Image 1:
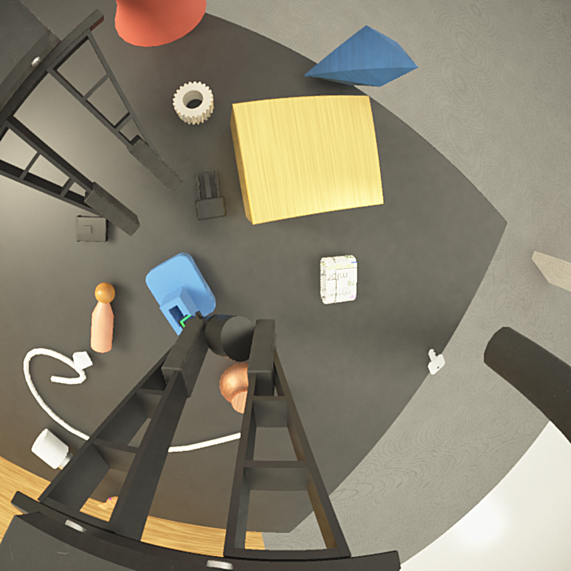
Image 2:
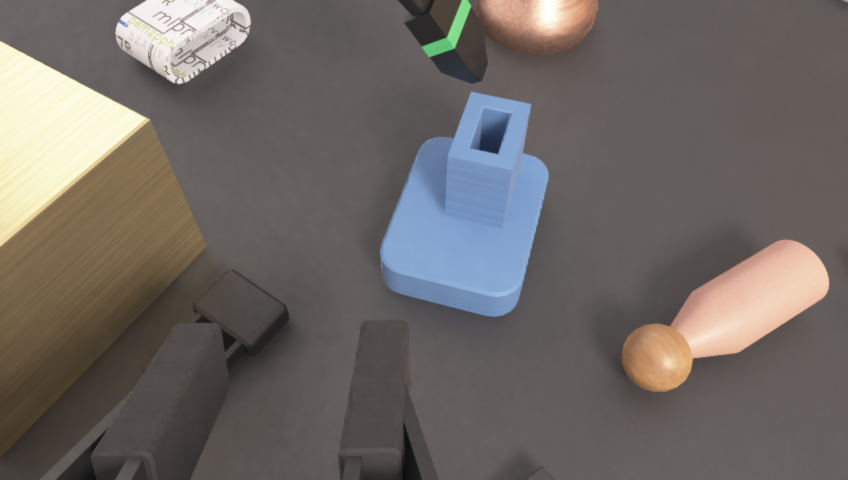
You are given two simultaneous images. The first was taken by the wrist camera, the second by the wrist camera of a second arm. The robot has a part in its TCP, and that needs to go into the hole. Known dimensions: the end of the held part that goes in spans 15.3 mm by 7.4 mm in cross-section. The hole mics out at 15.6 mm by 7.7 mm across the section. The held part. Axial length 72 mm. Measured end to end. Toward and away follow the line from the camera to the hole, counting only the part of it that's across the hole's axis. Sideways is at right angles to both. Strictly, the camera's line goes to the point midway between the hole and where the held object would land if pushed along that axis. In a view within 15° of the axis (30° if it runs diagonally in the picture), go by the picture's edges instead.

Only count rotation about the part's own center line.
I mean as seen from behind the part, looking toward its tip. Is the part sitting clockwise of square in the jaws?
no
